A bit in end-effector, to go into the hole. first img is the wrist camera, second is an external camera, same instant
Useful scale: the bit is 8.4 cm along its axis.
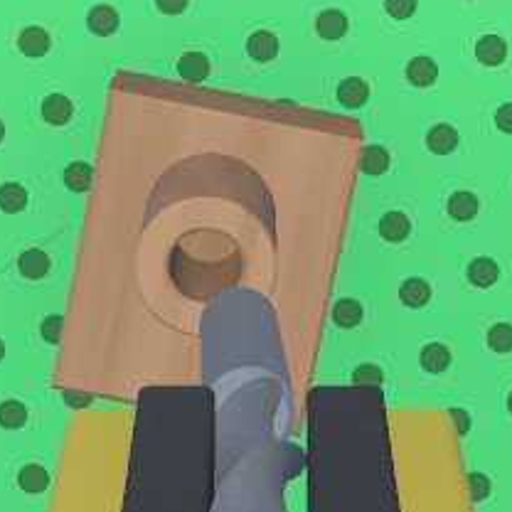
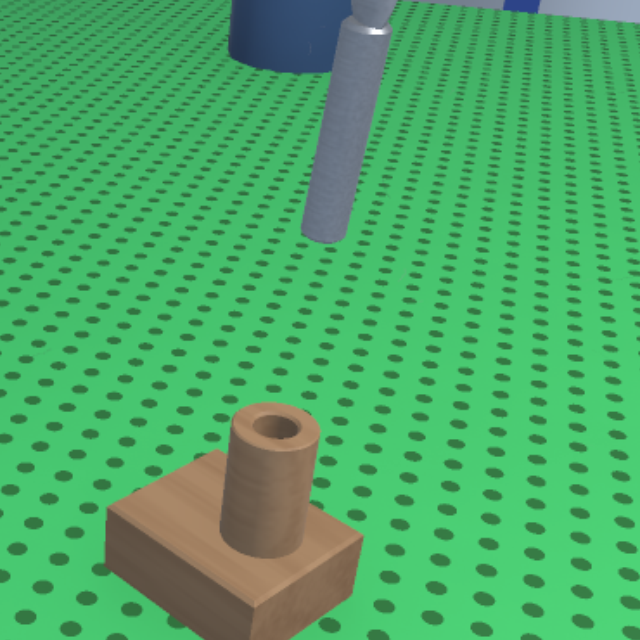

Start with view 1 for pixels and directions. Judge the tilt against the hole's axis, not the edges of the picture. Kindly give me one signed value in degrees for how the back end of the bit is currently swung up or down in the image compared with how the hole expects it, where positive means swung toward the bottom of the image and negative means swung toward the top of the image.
-4°

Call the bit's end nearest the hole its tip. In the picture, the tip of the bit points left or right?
left

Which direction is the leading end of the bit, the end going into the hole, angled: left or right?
left

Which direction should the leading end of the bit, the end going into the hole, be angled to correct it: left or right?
right

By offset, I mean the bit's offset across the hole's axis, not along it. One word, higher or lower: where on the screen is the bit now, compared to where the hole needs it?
higher

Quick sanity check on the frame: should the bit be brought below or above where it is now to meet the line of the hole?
Below

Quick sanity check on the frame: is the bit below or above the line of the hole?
Above

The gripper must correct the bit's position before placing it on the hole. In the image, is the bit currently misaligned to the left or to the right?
To the right

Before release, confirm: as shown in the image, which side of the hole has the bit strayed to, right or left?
Right
